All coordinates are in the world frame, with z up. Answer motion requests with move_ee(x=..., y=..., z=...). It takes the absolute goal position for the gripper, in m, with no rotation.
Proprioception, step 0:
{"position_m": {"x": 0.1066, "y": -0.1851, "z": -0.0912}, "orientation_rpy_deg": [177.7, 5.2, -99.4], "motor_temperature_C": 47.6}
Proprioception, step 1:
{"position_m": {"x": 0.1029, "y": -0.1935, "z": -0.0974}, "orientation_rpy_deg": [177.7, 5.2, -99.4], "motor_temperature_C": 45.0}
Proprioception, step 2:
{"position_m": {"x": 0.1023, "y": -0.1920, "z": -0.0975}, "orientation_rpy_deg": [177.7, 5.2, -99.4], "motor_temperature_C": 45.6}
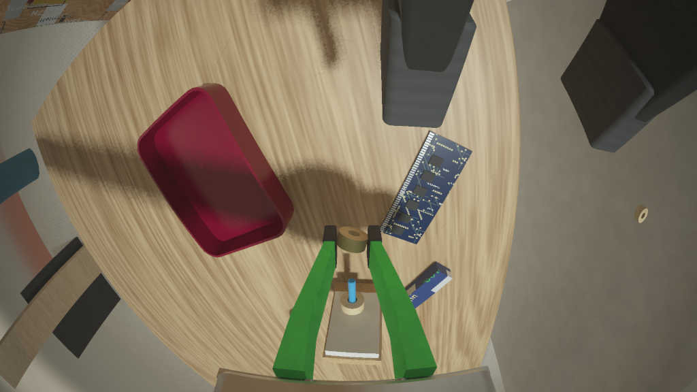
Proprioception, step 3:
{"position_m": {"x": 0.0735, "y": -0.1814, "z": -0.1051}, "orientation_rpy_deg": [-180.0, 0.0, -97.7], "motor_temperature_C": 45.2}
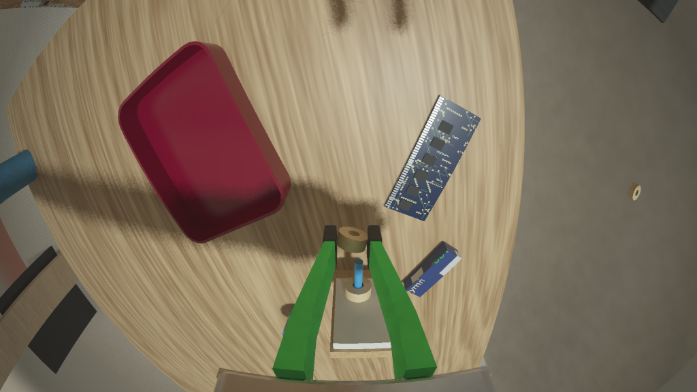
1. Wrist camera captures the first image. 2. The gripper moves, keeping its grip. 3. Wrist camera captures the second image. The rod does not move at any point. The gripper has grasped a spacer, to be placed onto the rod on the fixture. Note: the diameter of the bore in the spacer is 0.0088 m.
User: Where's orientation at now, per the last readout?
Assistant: [-180.0, 0.0, -97.7]
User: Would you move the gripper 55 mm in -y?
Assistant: move_ee(x=0.0735, y=-0.2364, z=-0.1051)
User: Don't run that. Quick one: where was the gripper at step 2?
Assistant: {"x": 0.1023, "y": -0.1920, "z": -0.0975}
